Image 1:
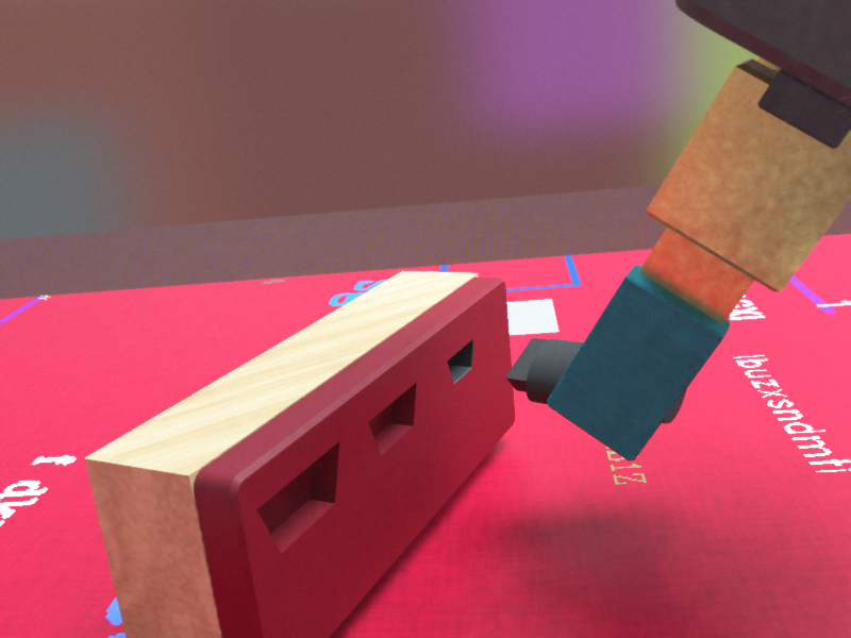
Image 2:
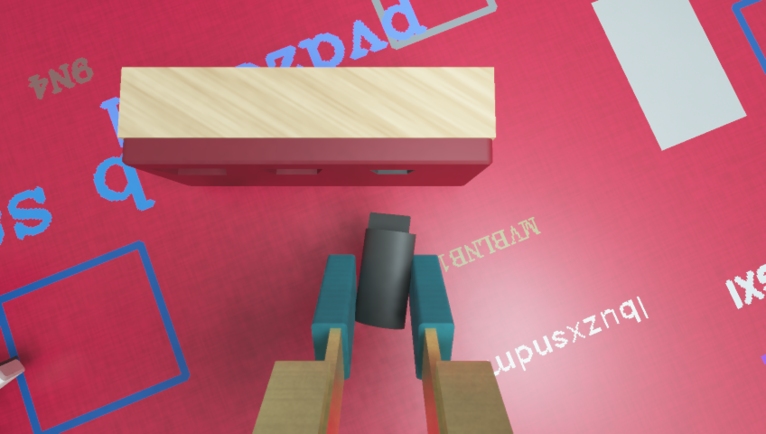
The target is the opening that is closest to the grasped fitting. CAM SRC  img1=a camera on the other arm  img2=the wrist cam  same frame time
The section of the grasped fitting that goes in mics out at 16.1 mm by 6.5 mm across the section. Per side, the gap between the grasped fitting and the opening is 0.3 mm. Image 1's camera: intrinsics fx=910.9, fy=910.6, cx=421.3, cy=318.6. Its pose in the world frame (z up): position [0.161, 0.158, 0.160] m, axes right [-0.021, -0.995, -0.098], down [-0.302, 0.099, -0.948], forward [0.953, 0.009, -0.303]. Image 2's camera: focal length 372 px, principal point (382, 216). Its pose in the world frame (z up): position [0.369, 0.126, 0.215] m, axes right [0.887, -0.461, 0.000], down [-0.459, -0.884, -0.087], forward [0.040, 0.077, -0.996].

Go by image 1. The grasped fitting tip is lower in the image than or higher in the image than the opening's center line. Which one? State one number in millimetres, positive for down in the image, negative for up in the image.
-0.1
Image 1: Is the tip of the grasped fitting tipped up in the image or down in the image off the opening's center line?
Up
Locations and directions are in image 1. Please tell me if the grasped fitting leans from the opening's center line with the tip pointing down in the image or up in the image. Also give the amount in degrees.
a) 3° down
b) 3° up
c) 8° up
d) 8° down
b
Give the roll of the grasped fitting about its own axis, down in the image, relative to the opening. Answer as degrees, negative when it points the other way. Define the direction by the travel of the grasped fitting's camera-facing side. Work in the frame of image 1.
19
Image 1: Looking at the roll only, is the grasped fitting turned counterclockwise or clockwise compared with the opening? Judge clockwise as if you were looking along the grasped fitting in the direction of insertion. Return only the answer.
Counterclockwise
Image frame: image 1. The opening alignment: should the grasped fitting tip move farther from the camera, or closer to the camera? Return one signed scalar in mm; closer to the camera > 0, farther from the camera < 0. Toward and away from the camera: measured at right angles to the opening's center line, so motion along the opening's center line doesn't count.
-0.1
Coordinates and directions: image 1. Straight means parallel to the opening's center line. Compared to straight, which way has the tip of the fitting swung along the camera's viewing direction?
Away from the camera
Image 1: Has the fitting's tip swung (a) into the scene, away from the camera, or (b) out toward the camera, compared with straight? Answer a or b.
a
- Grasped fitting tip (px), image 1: (521, 366)
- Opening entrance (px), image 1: (462, 362)
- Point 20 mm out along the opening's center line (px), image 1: (534, 368)
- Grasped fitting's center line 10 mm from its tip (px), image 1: (556, 371)
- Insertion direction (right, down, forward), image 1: [-0.89, -0.05, 0.45]
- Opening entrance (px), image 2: (392, 171)
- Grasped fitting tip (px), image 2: (392, 215)
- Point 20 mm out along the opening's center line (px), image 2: (392, 224)
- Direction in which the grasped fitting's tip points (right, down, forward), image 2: [0.13, -0.99, 0.08]
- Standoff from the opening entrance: 16.5 mm
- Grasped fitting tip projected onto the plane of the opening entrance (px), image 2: (392, 171)
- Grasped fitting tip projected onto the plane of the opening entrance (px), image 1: (462, 362)
